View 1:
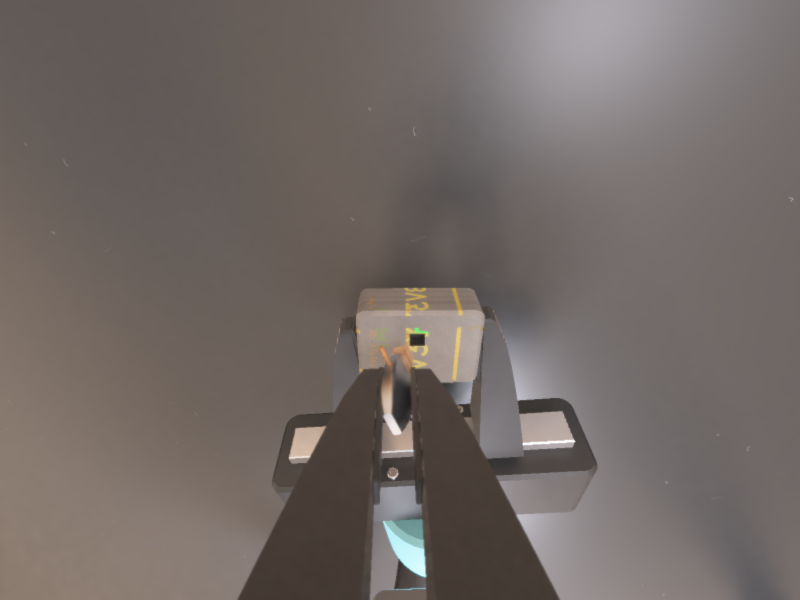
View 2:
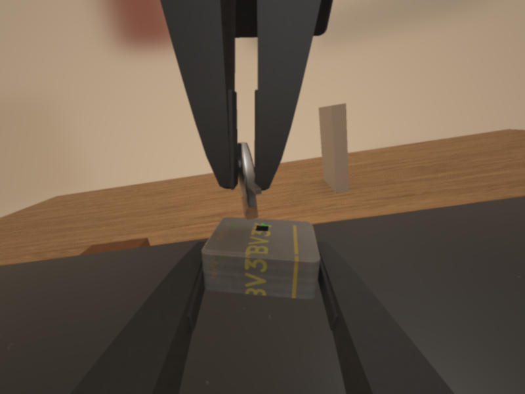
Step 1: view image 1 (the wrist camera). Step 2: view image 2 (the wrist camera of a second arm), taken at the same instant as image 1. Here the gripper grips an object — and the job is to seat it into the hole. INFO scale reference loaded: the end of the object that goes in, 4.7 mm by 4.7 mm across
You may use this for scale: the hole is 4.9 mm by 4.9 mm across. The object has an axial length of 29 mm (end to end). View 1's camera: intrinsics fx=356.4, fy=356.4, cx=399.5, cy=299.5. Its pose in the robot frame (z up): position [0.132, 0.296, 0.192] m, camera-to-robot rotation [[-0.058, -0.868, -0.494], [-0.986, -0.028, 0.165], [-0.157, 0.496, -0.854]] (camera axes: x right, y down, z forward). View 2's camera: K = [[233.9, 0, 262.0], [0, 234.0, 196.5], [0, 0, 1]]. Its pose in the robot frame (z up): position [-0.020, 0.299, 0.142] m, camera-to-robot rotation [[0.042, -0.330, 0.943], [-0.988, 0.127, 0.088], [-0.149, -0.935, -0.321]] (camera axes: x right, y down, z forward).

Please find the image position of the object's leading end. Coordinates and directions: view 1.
(403, 351)

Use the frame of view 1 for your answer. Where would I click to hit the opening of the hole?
(417, 339)

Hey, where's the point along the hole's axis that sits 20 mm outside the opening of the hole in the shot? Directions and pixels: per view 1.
(421, 383)

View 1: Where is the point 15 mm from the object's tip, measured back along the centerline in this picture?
(398, 385)

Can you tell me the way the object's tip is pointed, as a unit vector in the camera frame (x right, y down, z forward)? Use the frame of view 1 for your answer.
[0.10, -0.48, 0.87]

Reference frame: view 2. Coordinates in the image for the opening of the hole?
(262, 228)

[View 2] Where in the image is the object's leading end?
(251, 216)

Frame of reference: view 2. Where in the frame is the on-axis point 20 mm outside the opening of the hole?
(263, 180)

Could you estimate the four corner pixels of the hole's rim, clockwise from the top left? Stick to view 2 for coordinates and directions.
(256, 225), (268, 225), (267, 231), (255, 230)

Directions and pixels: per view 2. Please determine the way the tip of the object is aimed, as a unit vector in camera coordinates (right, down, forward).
[0.09, 0.95, 0.30]

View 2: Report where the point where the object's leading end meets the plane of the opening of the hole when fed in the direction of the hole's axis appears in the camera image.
(251, 228)

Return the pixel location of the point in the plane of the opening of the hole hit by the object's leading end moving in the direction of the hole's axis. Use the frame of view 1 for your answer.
(403, 342)

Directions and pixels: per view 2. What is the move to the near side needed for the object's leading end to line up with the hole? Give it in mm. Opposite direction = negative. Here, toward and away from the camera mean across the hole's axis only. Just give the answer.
-0.3

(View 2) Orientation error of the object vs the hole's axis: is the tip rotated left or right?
Right

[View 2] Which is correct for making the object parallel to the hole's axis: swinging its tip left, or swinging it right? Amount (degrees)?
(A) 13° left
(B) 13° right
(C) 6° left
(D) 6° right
C

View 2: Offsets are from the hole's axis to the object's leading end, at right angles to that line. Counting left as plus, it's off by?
4.5 mm

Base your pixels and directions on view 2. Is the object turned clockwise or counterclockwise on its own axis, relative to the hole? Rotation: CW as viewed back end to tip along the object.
Counterclockwise

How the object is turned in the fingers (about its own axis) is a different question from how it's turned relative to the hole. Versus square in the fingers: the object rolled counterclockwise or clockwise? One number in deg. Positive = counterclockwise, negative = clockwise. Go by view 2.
22
